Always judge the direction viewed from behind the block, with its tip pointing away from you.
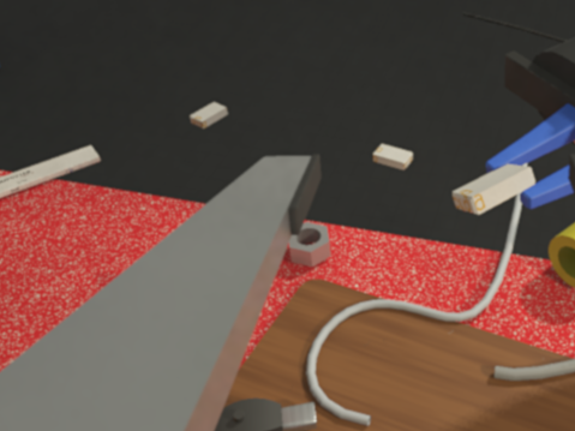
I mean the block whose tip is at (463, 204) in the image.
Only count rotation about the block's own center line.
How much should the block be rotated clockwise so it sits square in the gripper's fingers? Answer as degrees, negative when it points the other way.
-29
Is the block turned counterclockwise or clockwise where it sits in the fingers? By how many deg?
clockwise, 29°
